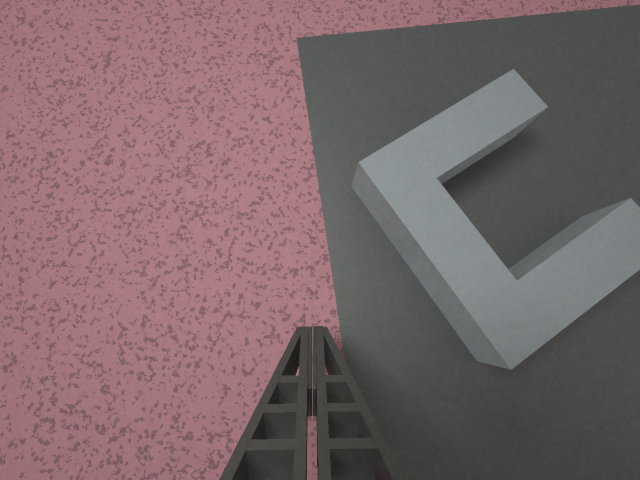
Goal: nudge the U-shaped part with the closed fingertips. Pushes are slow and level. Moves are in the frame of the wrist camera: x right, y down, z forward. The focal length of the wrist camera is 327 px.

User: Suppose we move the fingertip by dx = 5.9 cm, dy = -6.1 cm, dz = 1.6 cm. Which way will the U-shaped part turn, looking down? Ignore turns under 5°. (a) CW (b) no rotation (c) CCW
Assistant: a
